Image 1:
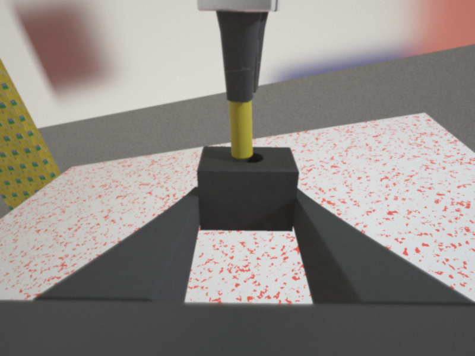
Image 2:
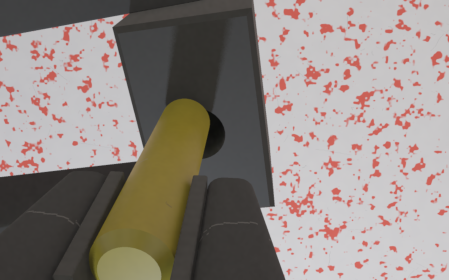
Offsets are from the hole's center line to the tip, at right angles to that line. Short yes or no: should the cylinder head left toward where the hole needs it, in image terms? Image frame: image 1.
No
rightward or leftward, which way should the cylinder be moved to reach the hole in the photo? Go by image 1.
rightward
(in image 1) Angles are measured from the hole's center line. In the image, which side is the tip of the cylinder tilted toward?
Right
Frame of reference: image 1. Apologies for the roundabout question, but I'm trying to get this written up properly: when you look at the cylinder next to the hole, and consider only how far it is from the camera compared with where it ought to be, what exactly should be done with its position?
Move it farther from the camera
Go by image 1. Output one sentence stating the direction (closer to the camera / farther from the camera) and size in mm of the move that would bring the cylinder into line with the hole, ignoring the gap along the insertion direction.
Move it 1.4 mm farther from the camera.
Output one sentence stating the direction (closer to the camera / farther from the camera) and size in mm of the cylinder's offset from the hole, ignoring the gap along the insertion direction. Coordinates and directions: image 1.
The cylinder is 1.4 mm closer to the camera.
